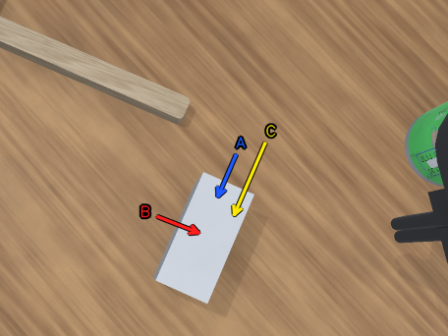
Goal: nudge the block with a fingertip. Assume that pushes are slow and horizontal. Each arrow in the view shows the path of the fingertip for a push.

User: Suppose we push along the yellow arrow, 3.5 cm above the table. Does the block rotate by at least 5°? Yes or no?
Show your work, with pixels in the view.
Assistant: The push goes from (265, 143) to (234, 214).
In the view, it goes mostly down.
The center of mass is at (200, 238).
The push's line passes right of the center of mass.
Pushing down, right of the center of mass, turns it clockwise.
Answer: Yes
